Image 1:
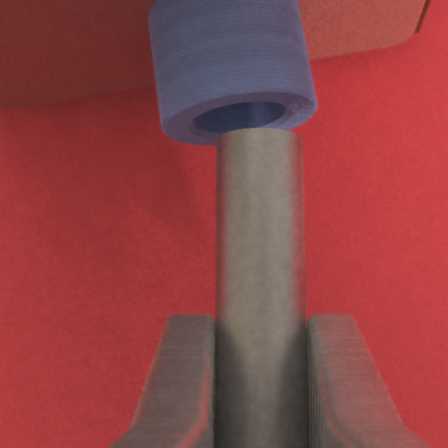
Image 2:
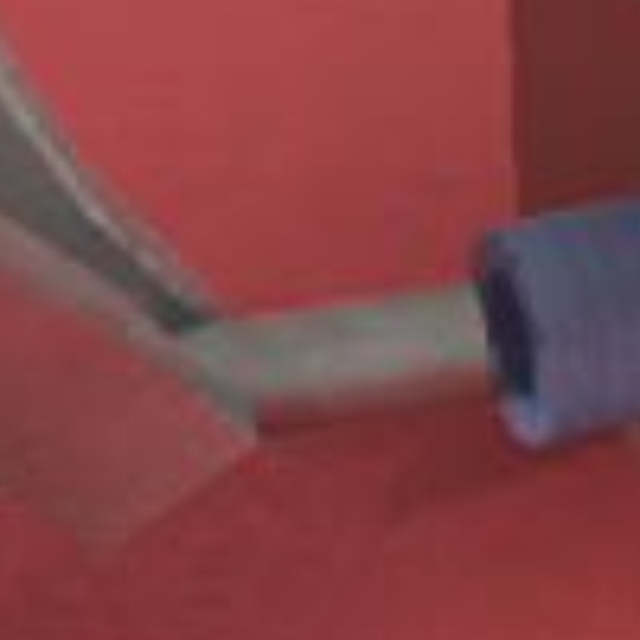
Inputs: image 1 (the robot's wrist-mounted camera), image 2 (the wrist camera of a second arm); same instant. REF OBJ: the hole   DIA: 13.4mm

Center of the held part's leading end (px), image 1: (259, 139)
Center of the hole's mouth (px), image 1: (240, 121)
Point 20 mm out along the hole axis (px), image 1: (261, 260)
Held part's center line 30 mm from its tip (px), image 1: (261, 367)
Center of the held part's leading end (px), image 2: (478, 338)
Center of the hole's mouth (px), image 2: (507, 337)
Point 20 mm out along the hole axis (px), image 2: (314, 383)
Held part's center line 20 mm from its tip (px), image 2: (275, 373)
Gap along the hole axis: 3.9 mm
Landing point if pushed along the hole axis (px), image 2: (515, 329)
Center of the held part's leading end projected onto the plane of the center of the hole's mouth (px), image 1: (255, 113)
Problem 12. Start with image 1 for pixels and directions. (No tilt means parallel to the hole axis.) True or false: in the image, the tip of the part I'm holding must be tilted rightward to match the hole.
False
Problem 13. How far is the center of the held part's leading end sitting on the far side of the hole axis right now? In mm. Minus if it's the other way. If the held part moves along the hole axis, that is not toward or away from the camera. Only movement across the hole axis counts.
-2.3
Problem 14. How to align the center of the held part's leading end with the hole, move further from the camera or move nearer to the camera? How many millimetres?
Further, 2.3 mm
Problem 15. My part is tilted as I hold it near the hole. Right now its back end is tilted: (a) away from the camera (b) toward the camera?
a
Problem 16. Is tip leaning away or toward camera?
toward
